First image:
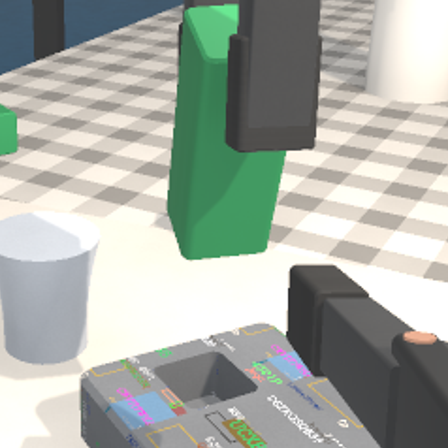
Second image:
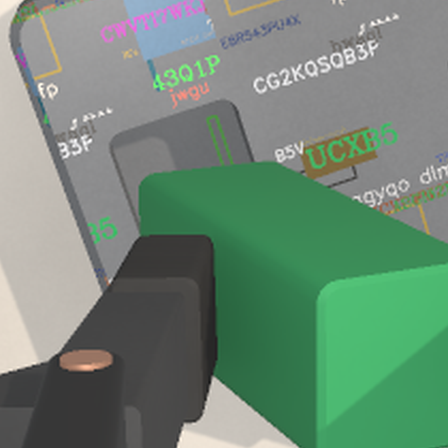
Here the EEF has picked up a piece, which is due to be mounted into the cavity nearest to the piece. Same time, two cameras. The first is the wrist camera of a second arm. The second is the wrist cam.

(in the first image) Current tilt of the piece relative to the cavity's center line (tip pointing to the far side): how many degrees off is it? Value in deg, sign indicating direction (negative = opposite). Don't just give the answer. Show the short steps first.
If it were straight, the piece would be seen about 65° from end-on
It's seen about 48° from end-on
Its tail end leans 65 - 48 = 17° to the near side, so its tip points to the far side
So: 17
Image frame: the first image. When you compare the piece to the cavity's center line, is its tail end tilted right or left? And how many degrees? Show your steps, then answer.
Tip at [215, 229]
20 mm back along its center line: [224, 168]
If it were straight, that would be at [220, 156]
The difference has a component of 4.7 px right
At about 4.07 px/mm, that's 4.7 / 4.07 = 1.2 mm
Its tail end leans asin(1.2 / 20) = 3° that way, so its tip points left
So: Right, 3°
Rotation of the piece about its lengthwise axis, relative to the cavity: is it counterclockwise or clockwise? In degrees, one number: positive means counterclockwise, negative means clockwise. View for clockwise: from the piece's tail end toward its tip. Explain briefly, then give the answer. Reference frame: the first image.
Across its tip, its midline runs from [176, 233] to [253, 225]
Matched to the cavity, that would run from [180, 240] to [249, 218]
So it's rolled about 16° clockwise
So: -16
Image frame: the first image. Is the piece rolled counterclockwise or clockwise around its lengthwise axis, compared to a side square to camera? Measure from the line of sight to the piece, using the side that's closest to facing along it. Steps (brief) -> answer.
Across its tip, its midline runs from [176, 233] to [253, 225]
Square to the camera, that would run from [175, 223] to [255, 234]
So it's rolled about 20° counterclockwise
So: Counterclockwise
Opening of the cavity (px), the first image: [204, 378]
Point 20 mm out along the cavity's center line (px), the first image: [208, 318]
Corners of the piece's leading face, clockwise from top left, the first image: [167, 206], [243, 199], [265, 252], [185, 261]
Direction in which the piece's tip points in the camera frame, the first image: [-0.02, 0.69, 0.72]
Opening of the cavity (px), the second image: [190, 178]
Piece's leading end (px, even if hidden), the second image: [212, 241]
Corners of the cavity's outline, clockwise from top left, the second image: [104, 137], [232, 94], [273, 218], [148, 260]
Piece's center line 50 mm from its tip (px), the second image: [375, 345]
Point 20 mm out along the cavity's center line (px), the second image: [199, 203]
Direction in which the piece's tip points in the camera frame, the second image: [-0.46, -0.26, 0.85]
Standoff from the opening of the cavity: 47.0 mm
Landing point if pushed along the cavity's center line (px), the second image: [190, 177]
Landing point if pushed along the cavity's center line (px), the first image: [205, 378]
